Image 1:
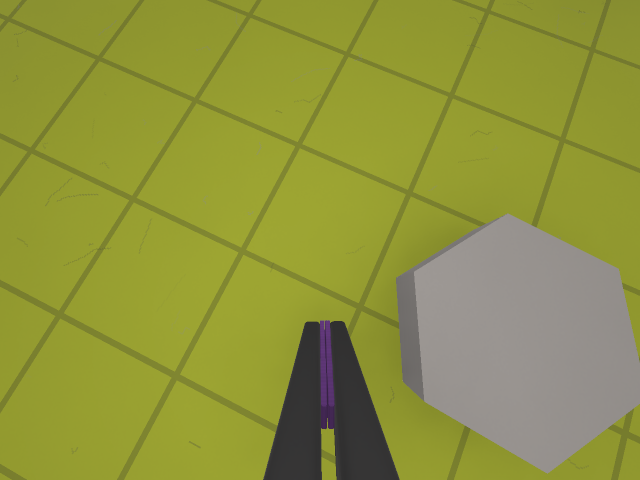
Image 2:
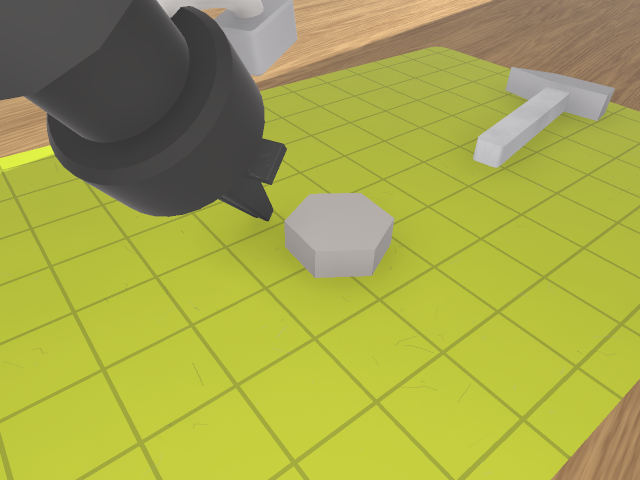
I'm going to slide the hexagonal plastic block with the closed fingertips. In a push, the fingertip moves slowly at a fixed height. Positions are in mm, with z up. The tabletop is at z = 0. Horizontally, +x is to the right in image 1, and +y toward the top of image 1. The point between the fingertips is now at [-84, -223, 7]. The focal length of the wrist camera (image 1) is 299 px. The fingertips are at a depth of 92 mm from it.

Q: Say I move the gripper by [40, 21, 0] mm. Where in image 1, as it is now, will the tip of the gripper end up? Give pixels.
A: [447, 263]

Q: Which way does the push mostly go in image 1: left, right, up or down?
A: right

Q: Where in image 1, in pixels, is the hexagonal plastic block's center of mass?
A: [503, 329]

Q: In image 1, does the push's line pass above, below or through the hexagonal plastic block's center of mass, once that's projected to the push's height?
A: Above it

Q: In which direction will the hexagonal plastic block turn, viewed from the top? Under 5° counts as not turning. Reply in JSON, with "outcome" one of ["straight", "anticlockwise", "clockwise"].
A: {"outcome": "clockwise"}
